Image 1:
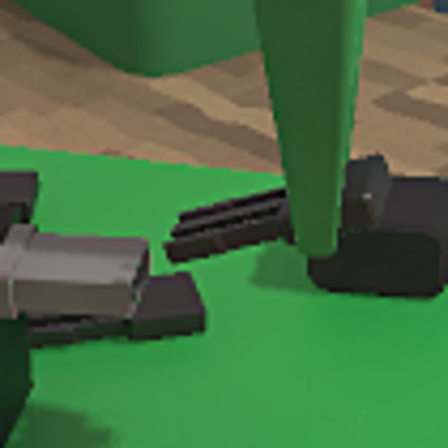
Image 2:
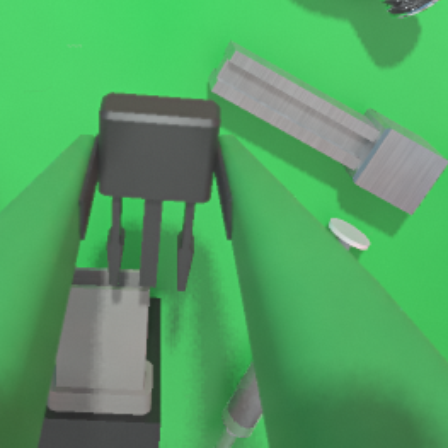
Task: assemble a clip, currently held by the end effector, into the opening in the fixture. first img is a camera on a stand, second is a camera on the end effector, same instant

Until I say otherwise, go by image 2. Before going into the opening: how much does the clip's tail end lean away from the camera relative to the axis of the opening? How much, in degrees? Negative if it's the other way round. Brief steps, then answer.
If it were straight, the clip would be seen about 58° from end-on
It's seen about 39° from end-on
Its tail end leans 58 - 39 = 19° toward the camera, so its tip points away from the camera
Answer: -19
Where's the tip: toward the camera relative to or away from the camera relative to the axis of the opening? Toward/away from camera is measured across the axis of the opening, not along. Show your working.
Image 2: tip at (148, 278), opening at (104, 278)
Image 1: tip at (174, 238), opening at (140, 277)
Let g be the gap along the axis, d the offset away from image 2's camera, and s the offset to the right in image 2
s ≈ 10.4 mm
In image 2 it looks 0.0 mm out along the axis: 0.84 g + 0.54 d - 0.02 s = 0.0
In image 1 it looks -9.2 mm across the axis (down is positive): 0.85 d + 0.52 s = -9.2
Solving: g = 11.3 mm, d = -17.2 mm
Answer: Toward
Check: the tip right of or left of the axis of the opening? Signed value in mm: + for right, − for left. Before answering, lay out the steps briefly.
Tip at (148, 278), opening at (104, 278)
Gap along the axis ≈ 11.2 mm
Pushed straight in, it lands at (145, 322)
Its miss has a component of 42.7 px right
Scale that way ≈ 4.11 px/mm
Offset = 42.7 / 4.11 = 10.4 mm
Answer: +10.4
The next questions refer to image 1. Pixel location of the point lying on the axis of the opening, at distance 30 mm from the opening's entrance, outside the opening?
(266, 284)
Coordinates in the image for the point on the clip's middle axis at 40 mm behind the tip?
(343, 197)
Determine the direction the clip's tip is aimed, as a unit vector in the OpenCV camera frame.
[-0.86, 0.19, 0.47]
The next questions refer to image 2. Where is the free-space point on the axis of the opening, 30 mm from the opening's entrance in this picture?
(109, 168)
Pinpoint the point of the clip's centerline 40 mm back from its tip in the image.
(158, 140)
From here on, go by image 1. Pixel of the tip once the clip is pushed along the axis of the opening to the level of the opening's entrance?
(126, 236)
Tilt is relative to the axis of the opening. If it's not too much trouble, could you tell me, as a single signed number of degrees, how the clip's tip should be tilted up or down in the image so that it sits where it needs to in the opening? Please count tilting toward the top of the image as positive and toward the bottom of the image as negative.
+16°
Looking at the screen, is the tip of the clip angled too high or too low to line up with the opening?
Too low
